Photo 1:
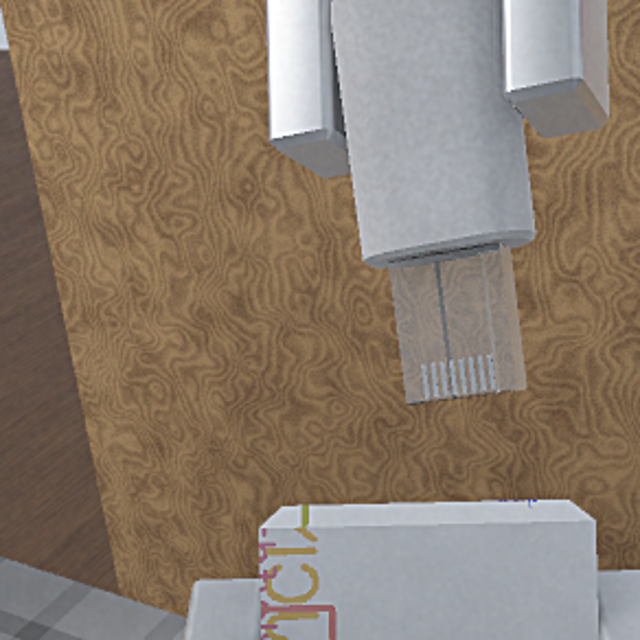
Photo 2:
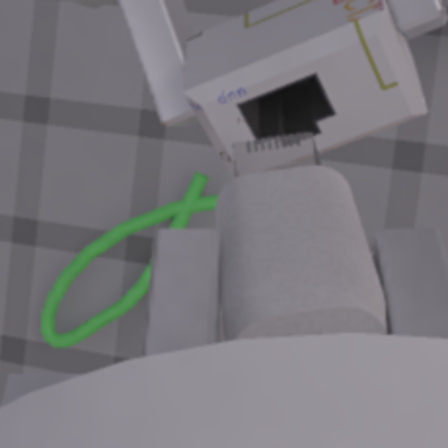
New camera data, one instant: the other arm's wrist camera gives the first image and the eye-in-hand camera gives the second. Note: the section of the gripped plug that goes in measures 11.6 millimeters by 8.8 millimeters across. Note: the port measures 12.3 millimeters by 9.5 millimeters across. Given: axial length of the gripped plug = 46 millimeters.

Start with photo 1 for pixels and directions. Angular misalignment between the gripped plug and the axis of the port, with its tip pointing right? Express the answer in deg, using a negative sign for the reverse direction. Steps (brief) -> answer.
Tip at [467, 397]
30 mm back along its center line: [431, 106]
If it were straight, that would be at [461, 114]
The difference has a component of 29.5 px left
At about 9.65 px/mm, that's 29.5 / 9.65 = 3.1 mm
Its back end leans asin(3.1 / 30) = 6° that way, so its tip points right
Answer: 6

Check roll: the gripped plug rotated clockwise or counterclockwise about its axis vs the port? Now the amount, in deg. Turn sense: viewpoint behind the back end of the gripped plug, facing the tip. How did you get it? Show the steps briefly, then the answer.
Across its tip, its midline runs from [415, 404] to [522, 390]
Matched to the port, that would run from [413, 405] to [522, 389]
So it's rolled about 18° clockwise
Answer: clockwise, 18°

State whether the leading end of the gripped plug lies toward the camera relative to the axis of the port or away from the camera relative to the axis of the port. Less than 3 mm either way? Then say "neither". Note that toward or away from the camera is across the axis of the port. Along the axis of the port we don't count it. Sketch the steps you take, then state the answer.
Photo 1: tip at [467, 397], port at [447, 503]
Photo 2: tip at [274, 156], port at [286, 109]
Let g be the gap along the axis, d the offset away from photo 1's camera, and s the offset to the right in photo 1
s ≈ 2.4 mm
In photo 1 it looks 11.1 mm out along the axis: 1.0 g - 0.02 d = 11.1
In photo 2 it looks 6.7 mm out along the axis: 0.53 g + 0.82 d + 0.22 s = 6.7
Solving: g = 11.1 mm, d = 0.3 mm
Answer: neither

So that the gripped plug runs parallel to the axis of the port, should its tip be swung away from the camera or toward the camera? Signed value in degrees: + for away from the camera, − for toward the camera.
-7
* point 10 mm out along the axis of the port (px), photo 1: [445, 408]
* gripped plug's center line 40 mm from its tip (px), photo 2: [304, 319]
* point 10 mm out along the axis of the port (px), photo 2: [288, 146]
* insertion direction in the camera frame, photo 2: [0.02, -0.60, 0.80]
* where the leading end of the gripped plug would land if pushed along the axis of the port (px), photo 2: [272, 115]
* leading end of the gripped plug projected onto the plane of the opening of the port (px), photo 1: [470, 503]

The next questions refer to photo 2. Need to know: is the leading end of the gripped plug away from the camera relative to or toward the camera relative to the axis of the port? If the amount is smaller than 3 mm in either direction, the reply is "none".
none
